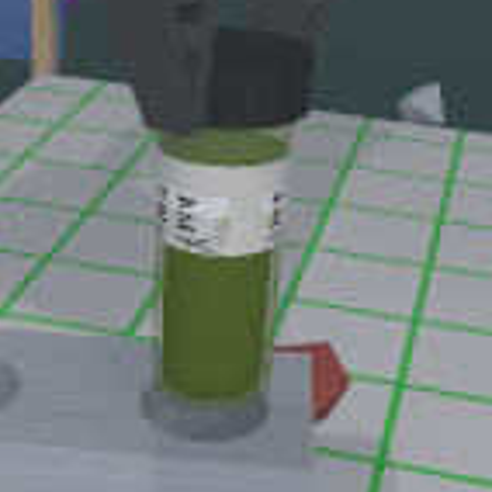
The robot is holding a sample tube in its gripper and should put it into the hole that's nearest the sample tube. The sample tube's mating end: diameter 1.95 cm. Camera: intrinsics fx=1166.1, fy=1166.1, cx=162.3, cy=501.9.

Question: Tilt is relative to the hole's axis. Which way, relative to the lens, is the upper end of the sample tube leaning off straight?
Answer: Away from the lens
